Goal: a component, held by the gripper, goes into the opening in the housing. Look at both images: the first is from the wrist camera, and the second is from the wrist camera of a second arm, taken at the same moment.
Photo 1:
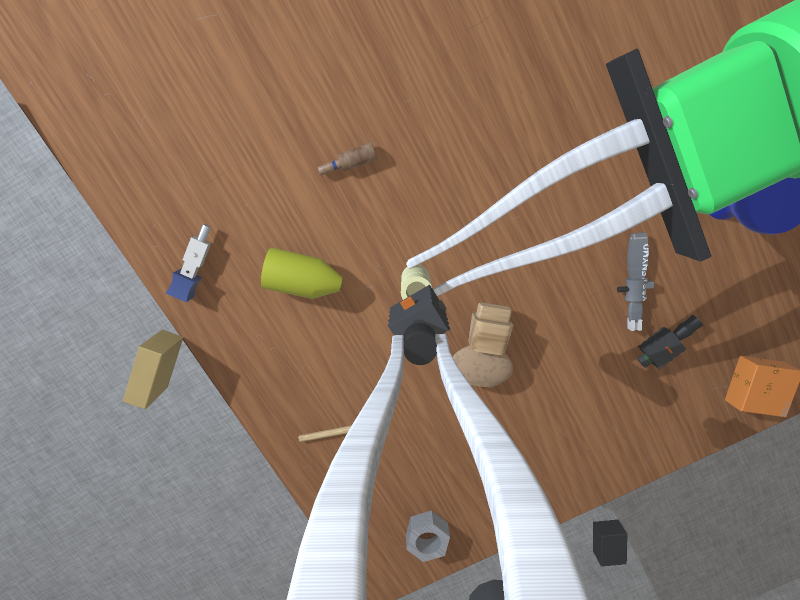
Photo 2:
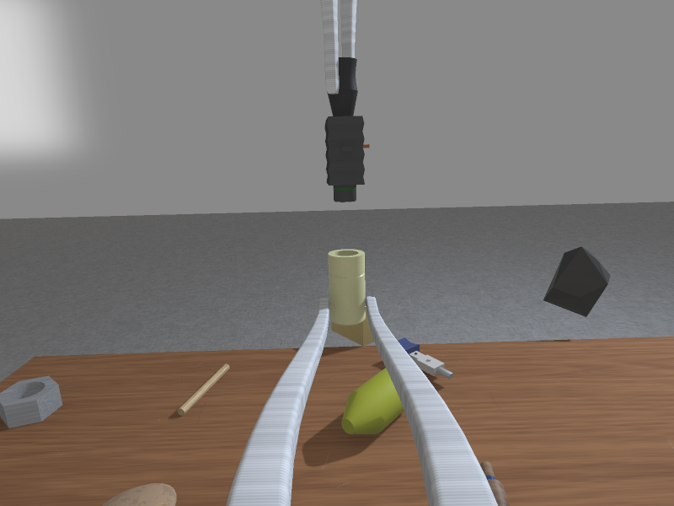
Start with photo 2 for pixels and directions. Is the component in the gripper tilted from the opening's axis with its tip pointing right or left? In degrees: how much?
0°
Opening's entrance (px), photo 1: (416, 291)
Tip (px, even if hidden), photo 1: (417, 304)
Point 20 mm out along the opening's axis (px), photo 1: (417, 304)
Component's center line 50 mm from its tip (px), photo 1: (420, 348)
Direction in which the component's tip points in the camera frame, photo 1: [0.01, -0.28, 0.96]
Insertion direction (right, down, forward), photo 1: [0.01, -0.28, 0.96]
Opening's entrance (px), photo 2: (346, 253)
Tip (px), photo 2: (345, 201)
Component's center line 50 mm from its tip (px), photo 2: (341, 63)
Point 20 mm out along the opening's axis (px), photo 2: (345, 203)
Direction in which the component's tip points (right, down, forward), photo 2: [0.03, 0.97, 0.23]
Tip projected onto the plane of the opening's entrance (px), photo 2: (346, 253)
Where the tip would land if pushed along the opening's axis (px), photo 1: (416, 291)
